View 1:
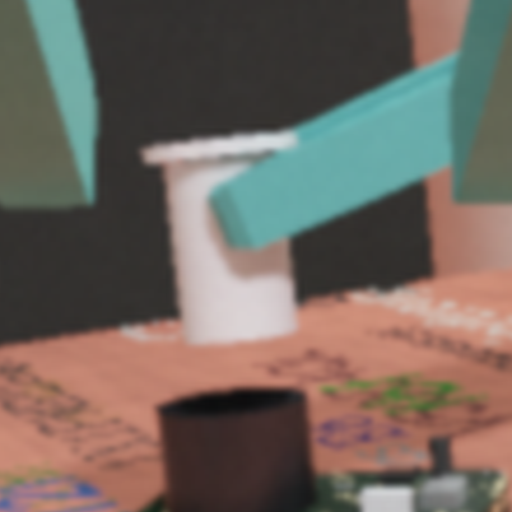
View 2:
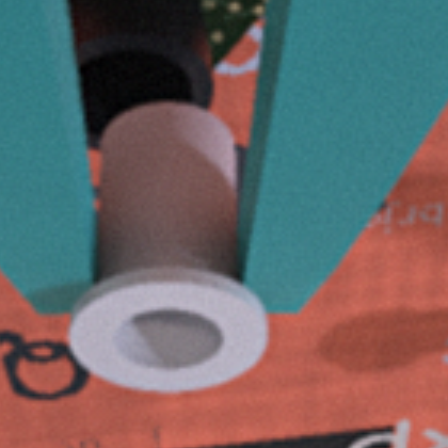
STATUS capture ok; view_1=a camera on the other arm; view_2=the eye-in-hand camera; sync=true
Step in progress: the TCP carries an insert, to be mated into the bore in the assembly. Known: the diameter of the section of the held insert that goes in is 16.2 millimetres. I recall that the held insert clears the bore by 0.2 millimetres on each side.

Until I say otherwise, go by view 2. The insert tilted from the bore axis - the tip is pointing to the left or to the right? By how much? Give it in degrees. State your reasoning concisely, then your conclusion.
Tip at (167, 148)
20 mm back along its center line: (168, 282)
If it were straight, that would be at (183, 283)
The difference has a component of 14.7 px to the left
At about 8.81 px/mm, that's 14.7 / 8.81 = 1.7 mm
Its back end leans asin(1.7 / 20) = 5° that way, so its tip points to the right
=> 5 degrees right

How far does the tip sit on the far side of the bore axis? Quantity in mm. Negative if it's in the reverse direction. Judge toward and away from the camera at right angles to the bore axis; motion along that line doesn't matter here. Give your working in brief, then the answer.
View 2: tip at (167, 148), bore at (126, 96)
View 1: tip at (240, 336), bore at (231, 401)
Let g be the gap along the axis, d the offset away from view 2's camera, and s the offset to the right in view 2
s ≈ 4.3 mm
In view 2 it looks 6.7 mm out along the axis: 0.74 g + 0.67 d - 0.01 s = 6.7
In view 1 it looks 2.2 mm across the axis (right is positive): -0.95 d + 0.31 s = 2.2
Solving: g = 9.9 mm, d = -0.9 mm
=> -0.9

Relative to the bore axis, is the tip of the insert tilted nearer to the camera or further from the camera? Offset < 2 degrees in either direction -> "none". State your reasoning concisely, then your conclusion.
If it were straight, the insert would be seen about 50° from end-on
It's seen about 49° from end-on
Its back end leans 50 - 49 = 1° nearer to the camera, so its tip points further from the camera
=> none

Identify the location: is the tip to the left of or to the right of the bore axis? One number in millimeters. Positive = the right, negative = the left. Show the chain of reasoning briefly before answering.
Tip at (167, 148), bore at (126, 96)
Gap along the axis ≈ 10.0 mm
Pushed straight in, it lands at (160, 87)
Its miss has a component of 34.4 px to the right
Scale that way ≈ 7.98 px/mm
Offset = 34.4 / 7.98 = 4.3 mm
=> 4.3
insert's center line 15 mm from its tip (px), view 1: (229, 231)
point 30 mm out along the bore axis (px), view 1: (210, 195)
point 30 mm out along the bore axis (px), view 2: (145, 292)
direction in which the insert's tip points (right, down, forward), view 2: [-0.01, -0.83, 0.56]
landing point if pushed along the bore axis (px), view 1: (248, 404)

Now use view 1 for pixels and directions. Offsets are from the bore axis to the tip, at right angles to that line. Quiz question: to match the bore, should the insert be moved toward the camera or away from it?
Away from it

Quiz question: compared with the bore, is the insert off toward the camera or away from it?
Toward it
